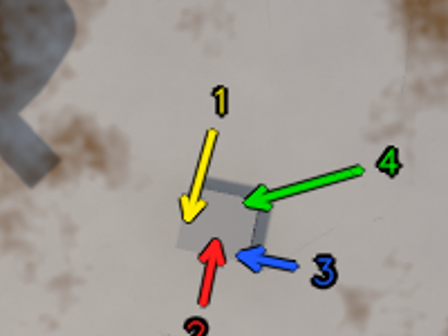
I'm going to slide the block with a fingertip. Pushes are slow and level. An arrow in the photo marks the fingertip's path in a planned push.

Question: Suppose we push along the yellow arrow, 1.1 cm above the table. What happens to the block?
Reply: It slides, and turns counterclockwise by about 45° (seen from above).
